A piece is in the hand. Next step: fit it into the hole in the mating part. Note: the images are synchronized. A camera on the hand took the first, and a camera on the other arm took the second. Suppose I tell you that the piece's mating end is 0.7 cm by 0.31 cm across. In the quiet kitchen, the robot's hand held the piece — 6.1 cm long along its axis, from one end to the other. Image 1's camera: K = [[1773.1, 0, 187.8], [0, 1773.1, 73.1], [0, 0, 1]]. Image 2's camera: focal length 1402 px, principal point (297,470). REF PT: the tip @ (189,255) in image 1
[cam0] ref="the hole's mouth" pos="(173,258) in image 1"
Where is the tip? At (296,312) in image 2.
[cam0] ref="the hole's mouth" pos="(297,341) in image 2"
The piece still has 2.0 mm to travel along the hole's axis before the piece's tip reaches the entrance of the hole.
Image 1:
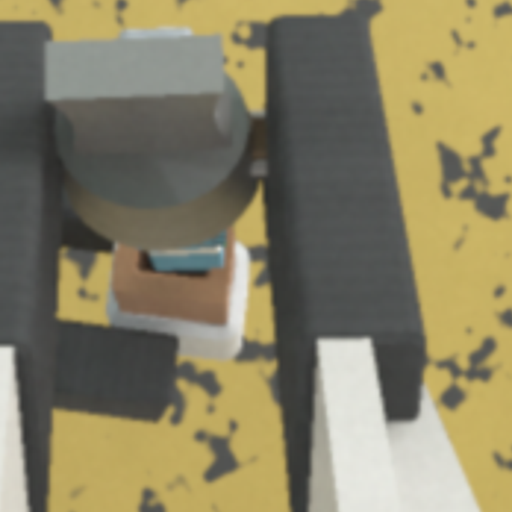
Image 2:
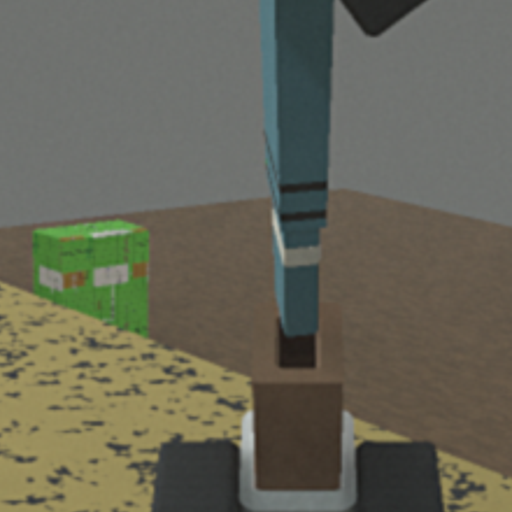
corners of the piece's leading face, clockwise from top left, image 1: (154,241), (222,238), (223,268), (155,271)
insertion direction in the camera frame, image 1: [0.03, 0.30, 0.95]
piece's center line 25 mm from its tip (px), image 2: (295,59)
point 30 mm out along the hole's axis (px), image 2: (297,27)
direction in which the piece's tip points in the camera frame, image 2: [0.00, 0.71, 0.70]
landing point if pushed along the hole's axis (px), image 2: (296,330)
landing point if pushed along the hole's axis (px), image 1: (189,259)
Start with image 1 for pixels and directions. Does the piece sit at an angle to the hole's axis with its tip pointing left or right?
right
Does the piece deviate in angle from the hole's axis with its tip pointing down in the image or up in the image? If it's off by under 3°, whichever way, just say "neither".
neither
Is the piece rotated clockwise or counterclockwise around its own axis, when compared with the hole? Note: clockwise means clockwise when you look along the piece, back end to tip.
counterclockwise
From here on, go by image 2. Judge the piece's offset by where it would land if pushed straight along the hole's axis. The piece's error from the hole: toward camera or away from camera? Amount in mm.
Away from camera, 1.7 mm.
